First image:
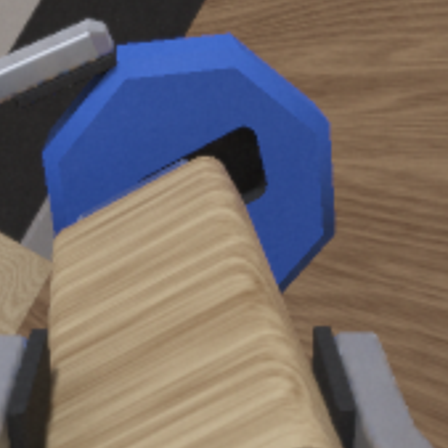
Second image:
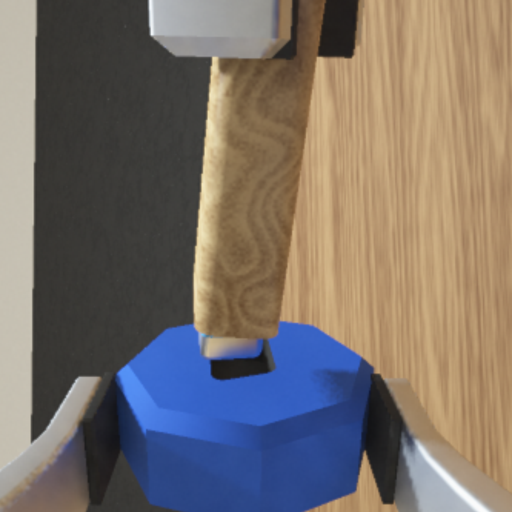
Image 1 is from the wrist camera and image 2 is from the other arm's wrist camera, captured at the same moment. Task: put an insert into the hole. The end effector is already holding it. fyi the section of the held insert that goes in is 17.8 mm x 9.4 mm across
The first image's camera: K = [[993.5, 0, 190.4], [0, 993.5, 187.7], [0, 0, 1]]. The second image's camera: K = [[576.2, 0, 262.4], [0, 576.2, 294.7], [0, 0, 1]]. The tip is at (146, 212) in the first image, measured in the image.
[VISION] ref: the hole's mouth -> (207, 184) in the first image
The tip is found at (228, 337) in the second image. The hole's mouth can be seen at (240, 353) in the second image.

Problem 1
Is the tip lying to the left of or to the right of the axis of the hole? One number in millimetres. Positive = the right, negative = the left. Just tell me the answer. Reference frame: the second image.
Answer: -2

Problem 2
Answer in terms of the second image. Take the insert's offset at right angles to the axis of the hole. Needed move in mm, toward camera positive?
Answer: -9 mm

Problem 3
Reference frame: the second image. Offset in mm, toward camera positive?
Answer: 9 mm

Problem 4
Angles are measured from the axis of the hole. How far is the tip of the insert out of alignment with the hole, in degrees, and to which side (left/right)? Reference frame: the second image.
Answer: 5.7 degrees, left

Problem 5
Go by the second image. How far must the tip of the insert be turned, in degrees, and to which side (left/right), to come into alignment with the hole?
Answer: 5.7 degrees, right

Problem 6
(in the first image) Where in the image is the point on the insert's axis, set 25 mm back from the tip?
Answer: (161, 297)

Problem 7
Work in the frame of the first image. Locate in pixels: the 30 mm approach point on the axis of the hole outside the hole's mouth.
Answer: (226, 258)

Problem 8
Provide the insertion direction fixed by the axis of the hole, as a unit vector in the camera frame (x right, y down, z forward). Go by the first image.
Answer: [-0.06, -0.30, 0.95]

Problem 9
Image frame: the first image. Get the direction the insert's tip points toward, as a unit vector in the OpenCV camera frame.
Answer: [-0.11, -0.38, 0.92]

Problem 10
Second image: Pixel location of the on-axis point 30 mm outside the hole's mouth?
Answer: (242, 185)

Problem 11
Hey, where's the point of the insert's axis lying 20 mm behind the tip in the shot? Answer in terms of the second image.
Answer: (241, 214)

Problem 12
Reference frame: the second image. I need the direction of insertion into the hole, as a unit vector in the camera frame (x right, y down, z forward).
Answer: [-0.02, 0.94, 0.35]

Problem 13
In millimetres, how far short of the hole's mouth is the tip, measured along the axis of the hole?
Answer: 7 mm

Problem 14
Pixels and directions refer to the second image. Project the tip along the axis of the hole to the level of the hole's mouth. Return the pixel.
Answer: (228, 377)

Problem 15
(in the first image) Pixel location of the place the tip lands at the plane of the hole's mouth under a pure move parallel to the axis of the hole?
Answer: (146, 196)
